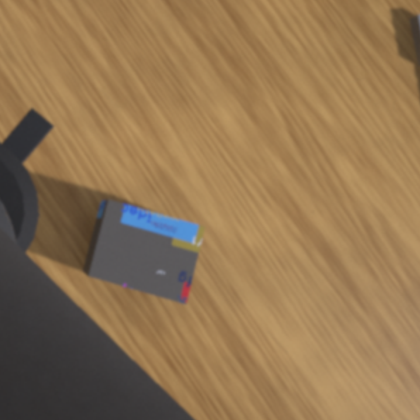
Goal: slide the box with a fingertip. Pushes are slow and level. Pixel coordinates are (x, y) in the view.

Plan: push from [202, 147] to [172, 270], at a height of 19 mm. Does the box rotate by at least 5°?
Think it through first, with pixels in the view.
In the view, it goes mostly down.
The center of mass is at [141, 250].
The push's line passes right of the center of mass.
Pushing down, right of the center of mass, turns it clockwise.
Answer: Yes.
